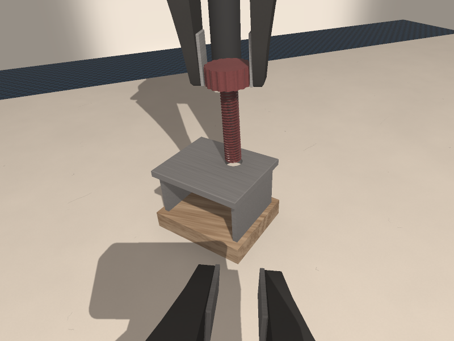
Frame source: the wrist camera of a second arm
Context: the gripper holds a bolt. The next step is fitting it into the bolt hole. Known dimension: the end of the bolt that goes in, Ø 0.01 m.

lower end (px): x=233, y=158
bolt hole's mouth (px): x=233, y=161
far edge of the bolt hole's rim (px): x=233, y=156
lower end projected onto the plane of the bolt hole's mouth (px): x=233, y=162
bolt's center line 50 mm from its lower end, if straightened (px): x=229, y=75
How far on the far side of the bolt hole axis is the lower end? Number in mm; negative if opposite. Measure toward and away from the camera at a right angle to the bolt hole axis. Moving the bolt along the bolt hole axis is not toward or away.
-1.5
